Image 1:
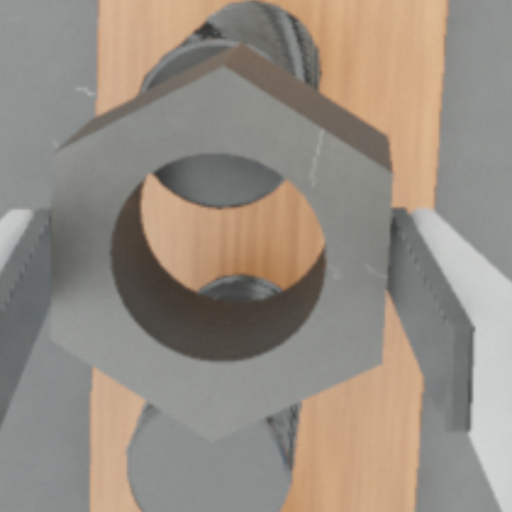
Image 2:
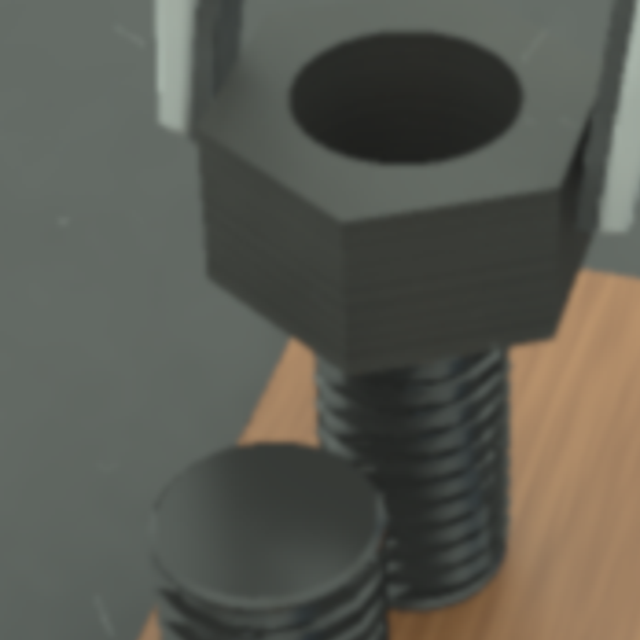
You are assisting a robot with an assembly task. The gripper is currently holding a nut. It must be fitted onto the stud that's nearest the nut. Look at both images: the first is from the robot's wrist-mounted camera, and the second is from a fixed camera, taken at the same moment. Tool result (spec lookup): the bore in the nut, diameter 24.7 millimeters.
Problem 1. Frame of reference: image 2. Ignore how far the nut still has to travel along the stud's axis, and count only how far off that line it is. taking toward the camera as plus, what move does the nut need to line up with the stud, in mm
-10.6 mm
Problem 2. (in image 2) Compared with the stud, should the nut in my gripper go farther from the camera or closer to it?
It should go farther from the camera.
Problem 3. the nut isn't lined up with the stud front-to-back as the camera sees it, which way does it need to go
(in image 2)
back, away from the camera
